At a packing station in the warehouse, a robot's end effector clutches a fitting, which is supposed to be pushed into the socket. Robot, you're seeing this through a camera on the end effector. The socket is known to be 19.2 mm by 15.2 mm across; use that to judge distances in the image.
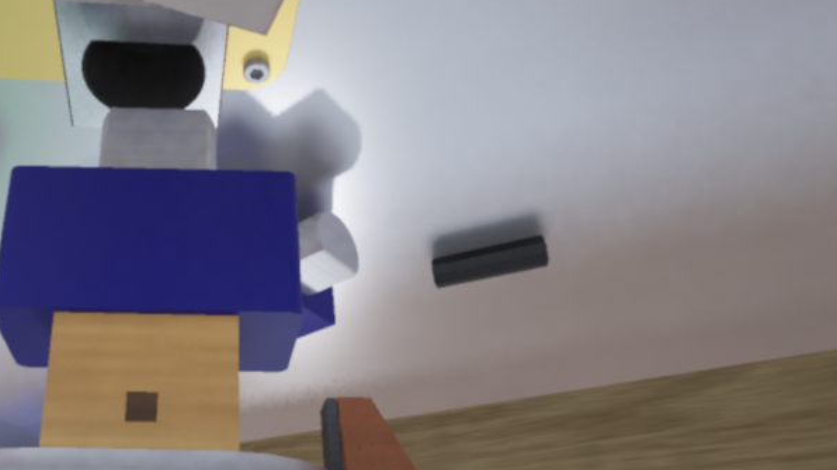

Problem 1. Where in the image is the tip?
(159, 131)
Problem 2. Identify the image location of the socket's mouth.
(143, 73)
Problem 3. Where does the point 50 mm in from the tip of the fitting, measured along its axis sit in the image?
(145, 426)
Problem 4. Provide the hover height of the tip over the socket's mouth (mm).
9.8 mm
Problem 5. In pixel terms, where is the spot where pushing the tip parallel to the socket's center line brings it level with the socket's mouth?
(161, 86)
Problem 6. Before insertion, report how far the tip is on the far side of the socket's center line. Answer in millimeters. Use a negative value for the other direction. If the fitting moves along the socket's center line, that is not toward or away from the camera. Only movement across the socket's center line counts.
2.3
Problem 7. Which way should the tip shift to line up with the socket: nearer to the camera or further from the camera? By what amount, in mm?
Nearer, 2.3 mm
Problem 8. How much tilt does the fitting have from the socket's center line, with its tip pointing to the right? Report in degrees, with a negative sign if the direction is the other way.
0.3
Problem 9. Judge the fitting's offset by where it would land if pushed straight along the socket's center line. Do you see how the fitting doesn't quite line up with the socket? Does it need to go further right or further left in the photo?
It needs to go further left.
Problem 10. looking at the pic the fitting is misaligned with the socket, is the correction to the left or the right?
to the left
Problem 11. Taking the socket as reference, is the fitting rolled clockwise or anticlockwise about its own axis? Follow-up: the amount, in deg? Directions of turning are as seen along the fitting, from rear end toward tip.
Anticlockwise, 2.2°
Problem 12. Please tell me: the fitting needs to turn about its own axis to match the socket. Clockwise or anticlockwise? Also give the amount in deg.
Clockwise, 2.2°
